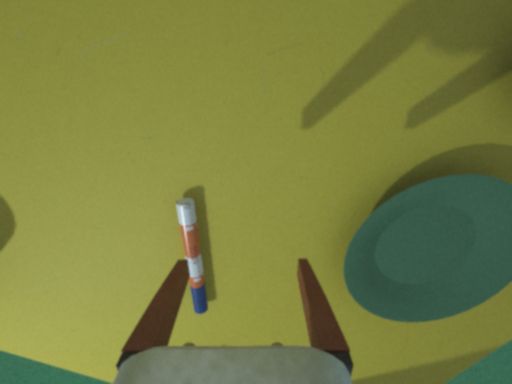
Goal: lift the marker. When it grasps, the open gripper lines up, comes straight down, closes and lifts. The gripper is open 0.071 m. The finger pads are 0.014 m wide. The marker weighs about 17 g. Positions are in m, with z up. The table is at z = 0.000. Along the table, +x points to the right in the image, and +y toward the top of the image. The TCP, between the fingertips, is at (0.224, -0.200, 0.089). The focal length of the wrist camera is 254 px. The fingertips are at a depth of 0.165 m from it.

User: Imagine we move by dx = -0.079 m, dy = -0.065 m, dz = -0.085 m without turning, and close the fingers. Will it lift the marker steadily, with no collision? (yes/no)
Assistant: yes

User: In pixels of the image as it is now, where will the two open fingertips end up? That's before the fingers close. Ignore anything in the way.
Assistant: (141, 259) and (207, 258)

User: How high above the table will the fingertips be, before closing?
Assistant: 0.004 m

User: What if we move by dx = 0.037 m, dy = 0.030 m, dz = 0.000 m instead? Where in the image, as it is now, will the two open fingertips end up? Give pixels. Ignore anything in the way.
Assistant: (244, 229) and (362, 228)

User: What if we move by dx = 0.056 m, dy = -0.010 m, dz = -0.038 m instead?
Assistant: (271, 244) and (359, 243)

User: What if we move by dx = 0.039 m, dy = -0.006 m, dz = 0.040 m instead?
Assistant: (246, 329) and (383, 329)

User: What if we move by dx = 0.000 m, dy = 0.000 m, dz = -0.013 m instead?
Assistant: (193, 254) and (294, 253)
